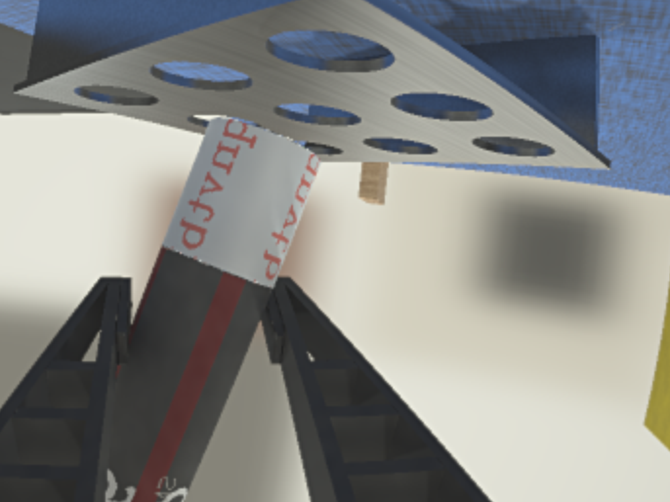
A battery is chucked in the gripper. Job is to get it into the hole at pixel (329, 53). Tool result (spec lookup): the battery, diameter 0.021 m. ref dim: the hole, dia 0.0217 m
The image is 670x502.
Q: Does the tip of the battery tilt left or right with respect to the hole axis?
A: Right
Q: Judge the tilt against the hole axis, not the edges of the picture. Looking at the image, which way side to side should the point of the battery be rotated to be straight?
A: Left
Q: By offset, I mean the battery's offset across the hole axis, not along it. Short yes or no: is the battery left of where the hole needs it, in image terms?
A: Yes
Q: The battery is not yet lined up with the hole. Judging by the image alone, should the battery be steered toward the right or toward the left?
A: Toward the right
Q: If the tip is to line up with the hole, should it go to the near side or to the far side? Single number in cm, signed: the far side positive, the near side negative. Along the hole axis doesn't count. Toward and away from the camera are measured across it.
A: -0.98
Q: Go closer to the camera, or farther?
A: Closer.
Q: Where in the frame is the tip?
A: (266, 140)
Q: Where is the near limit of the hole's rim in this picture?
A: (334, 31)
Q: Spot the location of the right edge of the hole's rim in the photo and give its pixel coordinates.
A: (394, 62)
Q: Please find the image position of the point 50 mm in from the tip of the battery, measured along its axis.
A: (164, 400)
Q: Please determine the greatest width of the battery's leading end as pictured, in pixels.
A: 118 px
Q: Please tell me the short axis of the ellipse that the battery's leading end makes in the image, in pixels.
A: 21 px
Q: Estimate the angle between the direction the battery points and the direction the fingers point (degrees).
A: 67°
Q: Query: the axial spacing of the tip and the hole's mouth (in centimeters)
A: 1.44 cm
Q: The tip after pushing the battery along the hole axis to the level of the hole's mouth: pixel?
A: (274, 63)
